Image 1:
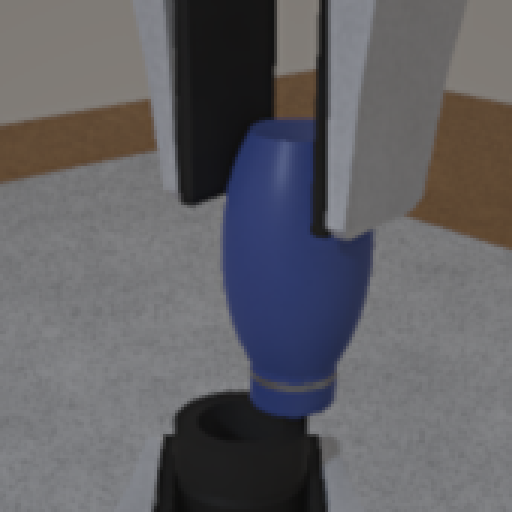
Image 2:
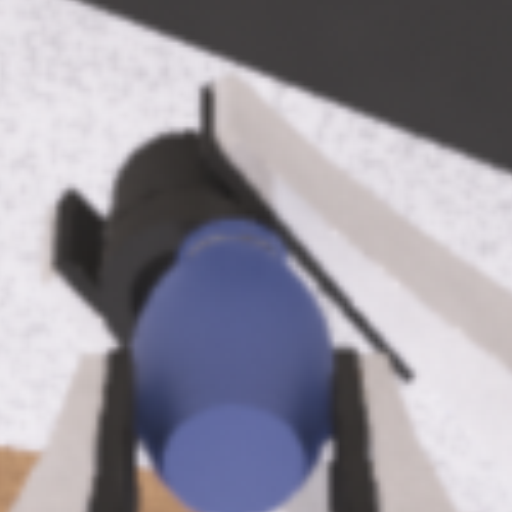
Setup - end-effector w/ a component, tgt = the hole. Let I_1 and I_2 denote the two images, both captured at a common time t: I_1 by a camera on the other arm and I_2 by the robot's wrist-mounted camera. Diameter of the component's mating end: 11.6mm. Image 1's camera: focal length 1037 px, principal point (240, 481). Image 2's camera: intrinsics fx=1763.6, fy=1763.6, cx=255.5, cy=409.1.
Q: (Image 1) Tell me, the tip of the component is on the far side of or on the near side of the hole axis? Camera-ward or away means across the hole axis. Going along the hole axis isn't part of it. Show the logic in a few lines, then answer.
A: Image 1: leading end at (292, 397), hole at (240, 420)
Image 2: leading end at (232, 269), hole at (187, 300)
Let g be the gap along the axis, d the offset away from image 1's camera, and s the offset to the right in image 1
s ≈ 6.9 mm
In image 1 it looks 3.0 mm out along the axis: 0.88 g + 0.47 d - 0.01 s = 3.0
In image 2 it looks -3.3 mm out along the axis: 0.49 g - 0.67 d - 0.56 s = -3.3
Solving: g = 2.8 mm, d = 1.2 mm
=> Far side
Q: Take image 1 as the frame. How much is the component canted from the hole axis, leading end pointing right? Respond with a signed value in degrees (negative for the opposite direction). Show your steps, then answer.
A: Leading end at (292, 397)
30 mm back along its center line: (299, 171)
If it were straight, that would be at (299, 172)
The difference has a component of 0.6 px right
At about 8.39 px/mm, that's 0.6 / 8.39 = 0.1 mm
Its back end leans asin(0.1 / 30) = 0° that way
=> 0
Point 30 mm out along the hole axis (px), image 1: (240, 198)
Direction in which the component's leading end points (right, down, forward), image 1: [0.00, 0.85, 0.52]
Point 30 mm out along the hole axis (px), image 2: (180, 464)
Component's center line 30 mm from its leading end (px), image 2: (233, 432)
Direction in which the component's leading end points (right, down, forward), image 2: [-0.01, -0.54, 0.84]
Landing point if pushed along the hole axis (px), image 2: (232, 255)
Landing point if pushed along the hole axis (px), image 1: (292, 416)
